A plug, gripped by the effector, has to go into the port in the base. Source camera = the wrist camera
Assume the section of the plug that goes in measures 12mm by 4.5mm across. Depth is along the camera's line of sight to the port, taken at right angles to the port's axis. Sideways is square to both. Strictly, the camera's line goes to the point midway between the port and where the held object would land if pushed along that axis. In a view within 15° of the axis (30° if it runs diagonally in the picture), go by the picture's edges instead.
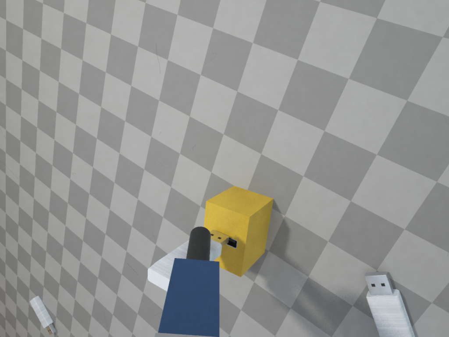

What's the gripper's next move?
Move the plug 0.51 cm toward the bottom of the picture. Then guide it straight in.
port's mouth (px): [227, 240]
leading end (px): [220, 235]
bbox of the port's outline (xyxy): [219, 233, 237, 248]
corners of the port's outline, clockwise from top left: [219, 233], [237, 241], [236, 248], [219, 240]
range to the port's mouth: 20.2 cm
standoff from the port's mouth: 0.20 cm
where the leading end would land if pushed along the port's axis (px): [222, 234]
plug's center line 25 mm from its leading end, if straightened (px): [196, 254]
